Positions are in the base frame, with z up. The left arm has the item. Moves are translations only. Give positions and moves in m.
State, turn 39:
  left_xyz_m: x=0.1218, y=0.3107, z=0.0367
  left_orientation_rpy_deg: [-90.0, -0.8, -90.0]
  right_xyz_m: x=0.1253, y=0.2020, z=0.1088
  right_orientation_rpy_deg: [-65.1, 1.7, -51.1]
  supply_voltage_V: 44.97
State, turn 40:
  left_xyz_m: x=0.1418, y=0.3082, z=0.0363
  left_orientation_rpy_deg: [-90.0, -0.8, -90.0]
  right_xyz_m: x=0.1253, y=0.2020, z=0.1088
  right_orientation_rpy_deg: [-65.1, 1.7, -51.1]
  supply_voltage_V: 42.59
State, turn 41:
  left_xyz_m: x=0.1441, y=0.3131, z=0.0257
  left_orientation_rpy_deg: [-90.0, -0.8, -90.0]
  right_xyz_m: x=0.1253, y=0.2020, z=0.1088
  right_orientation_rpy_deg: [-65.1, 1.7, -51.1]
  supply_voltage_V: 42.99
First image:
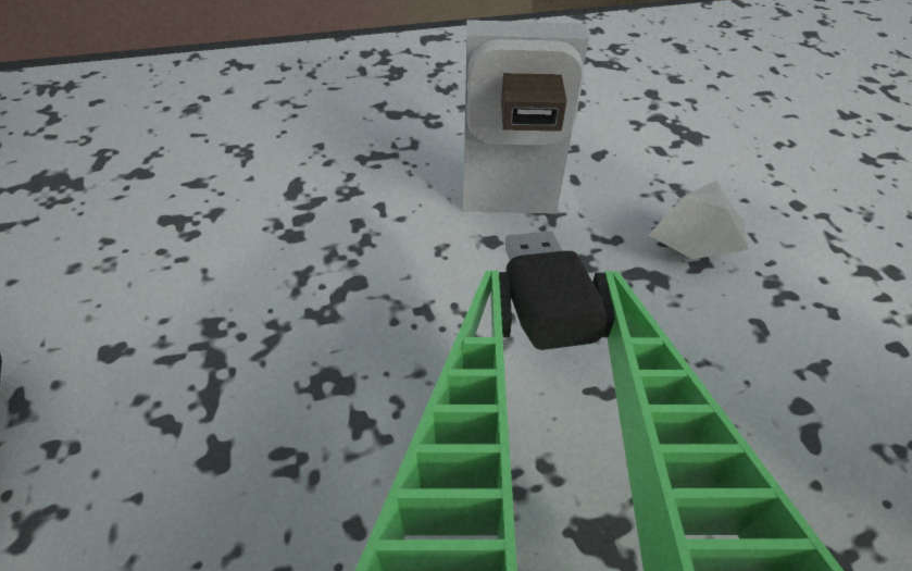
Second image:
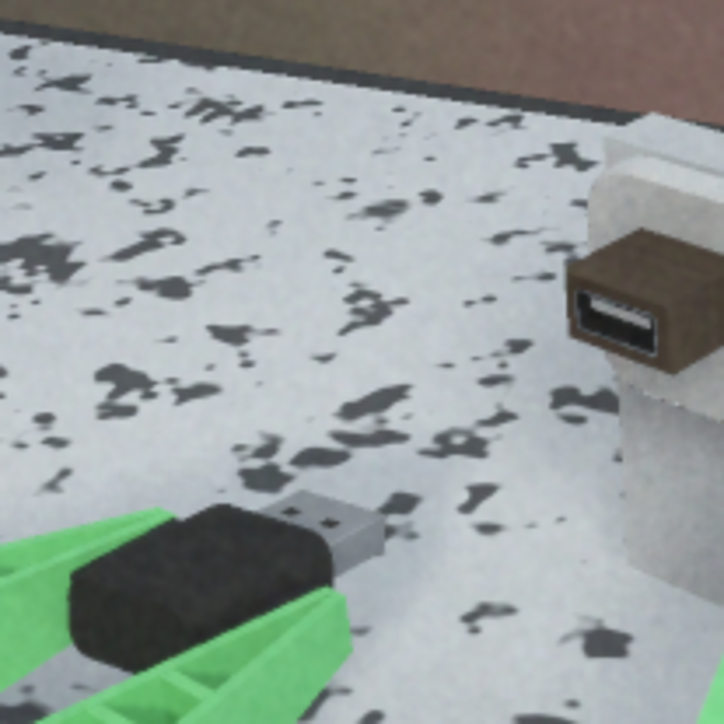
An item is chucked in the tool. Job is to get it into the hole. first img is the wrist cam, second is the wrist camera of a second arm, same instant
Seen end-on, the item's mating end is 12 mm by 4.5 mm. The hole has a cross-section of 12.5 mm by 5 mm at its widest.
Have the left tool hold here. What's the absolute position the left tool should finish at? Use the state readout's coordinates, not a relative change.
x=0.1441, y=0.3131, z=0.0257
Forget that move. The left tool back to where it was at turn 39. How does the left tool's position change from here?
x=-0.0223, y=-0.0024, z=0.0110
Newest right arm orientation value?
[-65.1, 1.7, -51.1]
